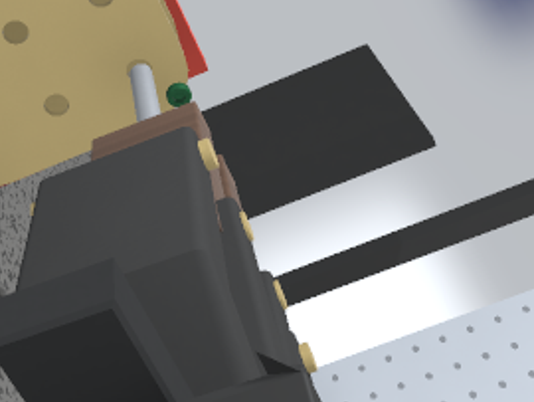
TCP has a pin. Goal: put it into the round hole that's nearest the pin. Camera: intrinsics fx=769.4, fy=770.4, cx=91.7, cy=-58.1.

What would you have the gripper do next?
It's lined up and straight, so push it straight in.
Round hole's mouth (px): [138, 70]
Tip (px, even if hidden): [140, 73]
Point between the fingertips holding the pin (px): [164, 162]
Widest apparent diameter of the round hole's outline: 26 px
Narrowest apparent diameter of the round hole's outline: 22 px
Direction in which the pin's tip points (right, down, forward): [-0.04, -0.35, 0.93]
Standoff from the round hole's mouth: 1.5 mm
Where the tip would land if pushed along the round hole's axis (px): [140, 69]
